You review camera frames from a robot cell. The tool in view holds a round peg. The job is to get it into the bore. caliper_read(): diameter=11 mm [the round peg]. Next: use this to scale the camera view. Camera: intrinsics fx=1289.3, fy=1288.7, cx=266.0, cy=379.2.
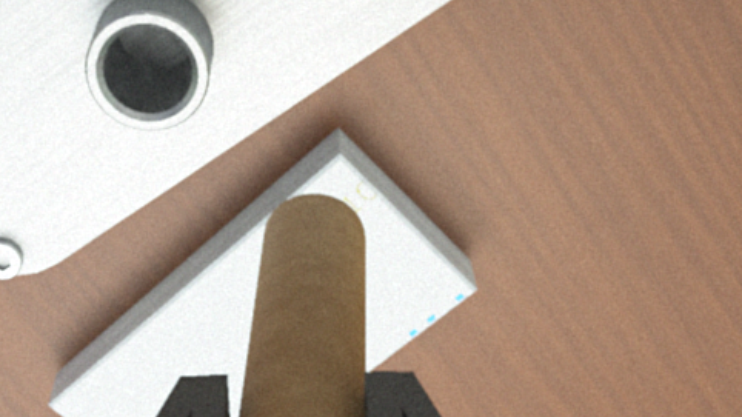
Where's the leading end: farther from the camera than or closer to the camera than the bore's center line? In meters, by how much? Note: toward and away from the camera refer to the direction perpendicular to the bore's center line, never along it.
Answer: 0.003 m farther
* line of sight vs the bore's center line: 22 degrees
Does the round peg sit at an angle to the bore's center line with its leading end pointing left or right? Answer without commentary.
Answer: right
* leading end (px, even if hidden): (315, 232)
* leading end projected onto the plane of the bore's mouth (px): (310, 112)
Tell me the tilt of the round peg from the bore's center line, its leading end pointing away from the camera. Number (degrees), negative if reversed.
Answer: 0
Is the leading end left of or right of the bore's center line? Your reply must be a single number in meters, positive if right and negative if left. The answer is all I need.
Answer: +0.021
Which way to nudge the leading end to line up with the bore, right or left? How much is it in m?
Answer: 0.021 m left
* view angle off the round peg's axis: 28 degrees
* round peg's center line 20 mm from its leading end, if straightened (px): (318, 332)
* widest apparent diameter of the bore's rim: 92 px
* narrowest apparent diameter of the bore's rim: 85 px
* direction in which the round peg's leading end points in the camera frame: [0.06, -0.57, 0.82]
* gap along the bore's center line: 0.033 m
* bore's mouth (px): (147, 73)
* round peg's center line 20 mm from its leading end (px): (308, 332)
